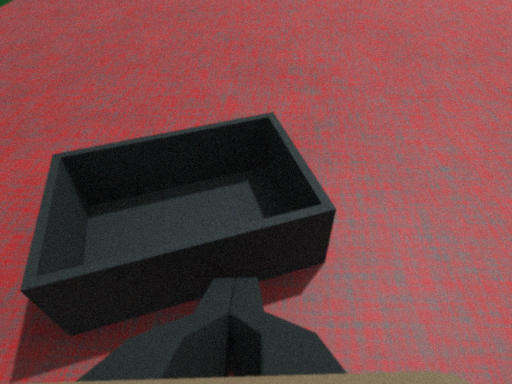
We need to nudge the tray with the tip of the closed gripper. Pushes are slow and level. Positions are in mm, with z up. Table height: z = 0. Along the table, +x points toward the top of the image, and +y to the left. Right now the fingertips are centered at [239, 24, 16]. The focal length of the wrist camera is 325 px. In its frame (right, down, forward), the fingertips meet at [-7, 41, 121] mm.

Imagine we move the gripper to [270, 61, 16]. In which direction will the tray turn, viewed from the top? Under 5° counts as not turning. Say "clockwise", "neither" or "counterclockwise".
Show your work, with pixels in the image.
The push goes from [236, 301] to [155, 236].
In the image, it goes mostly left.
The center of mass is at [188, 214]. Projected to the push's height, it's at [187, 210].
The push's line passes below the center of mass.
Pushing left, below the center of mass, turns it clockwise.
Answer: clockwise
